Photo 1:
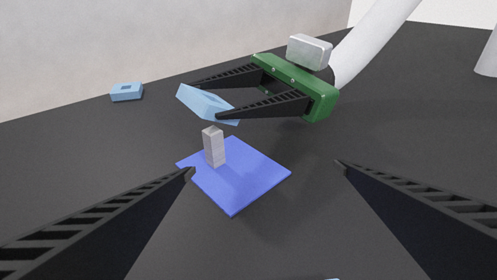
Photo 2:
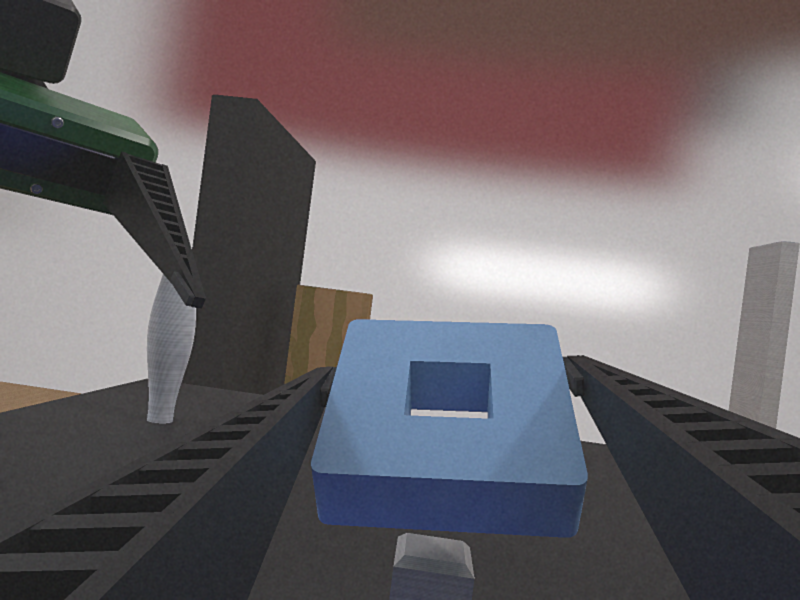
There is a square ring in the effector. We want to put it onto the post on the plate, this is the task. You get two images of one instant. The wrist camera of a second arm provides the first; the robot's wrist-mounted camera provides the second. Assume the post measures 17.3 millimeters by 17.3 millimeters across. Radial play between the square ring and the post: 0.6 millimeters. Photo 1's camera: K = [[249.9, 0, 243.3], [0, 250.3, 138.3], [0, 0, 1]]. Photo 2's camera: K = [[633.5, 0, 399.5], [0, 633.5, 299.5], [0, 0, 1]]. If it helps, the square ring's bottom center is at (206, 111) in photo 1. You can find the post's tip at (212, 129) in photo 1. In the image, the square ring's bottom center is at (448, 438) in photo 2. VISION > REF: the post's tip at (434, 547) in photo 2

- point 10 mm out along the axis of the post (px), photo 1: (211, 121)
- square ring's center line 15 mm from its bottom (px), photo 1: (212, 98)
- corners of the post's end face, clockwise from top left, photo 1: (203, 129), (213, 125), (220, 129), (210, 134)
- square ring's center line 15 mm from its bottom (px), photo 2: (449, 388)
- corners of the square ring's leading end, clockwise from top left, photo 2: (354, 365), (549, 371), (579, 539), (315, 524)
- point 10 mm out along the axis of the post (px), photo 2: (440, 503)
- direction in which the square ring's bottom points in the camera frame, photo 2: [0.03, 0.85, 0.53]
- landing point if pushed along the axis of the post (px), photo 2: (435, 541)
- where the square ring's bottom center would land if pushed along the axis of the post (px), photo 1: (209, 130)

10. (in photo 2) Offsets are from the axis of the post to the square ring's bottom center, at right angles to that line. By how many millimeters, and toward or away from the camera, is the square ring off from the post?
4.0 mm away from the camera.

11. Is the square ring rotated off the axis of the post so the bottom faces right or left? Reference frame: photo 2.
right

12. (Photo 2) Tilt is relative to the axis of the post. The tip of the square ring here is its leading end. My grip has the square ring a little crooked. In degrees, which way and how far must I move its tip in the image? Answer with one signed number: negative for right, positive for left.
4°

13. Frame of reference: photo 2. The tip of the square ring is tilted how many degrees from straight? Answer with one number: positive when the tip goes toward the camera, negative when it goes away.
-33°

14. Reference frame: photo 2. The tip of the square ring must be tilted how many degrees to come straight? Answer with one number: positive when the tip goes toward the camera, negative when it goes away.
+33°
